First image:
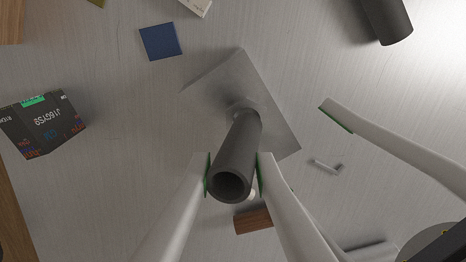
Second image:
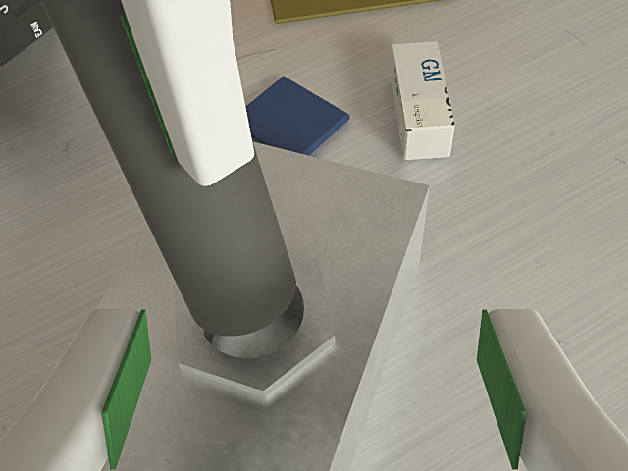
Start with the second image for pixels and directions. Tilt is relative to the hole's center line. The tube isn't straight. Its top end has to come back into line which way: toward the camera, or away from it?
toward
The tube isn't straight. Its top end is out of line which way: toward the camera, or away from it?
away
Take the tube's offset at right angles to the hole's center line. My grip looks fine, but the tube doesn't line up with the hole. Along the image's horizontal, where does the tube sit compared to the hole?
To the left of it.
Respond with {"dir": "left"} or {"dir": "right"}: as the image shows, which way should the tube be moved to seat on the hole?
{"dir": "right"}
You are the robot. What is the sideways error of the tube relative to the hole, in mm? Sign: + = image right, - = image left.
-1.0 mm
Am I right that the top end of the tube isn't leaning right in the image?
Yes
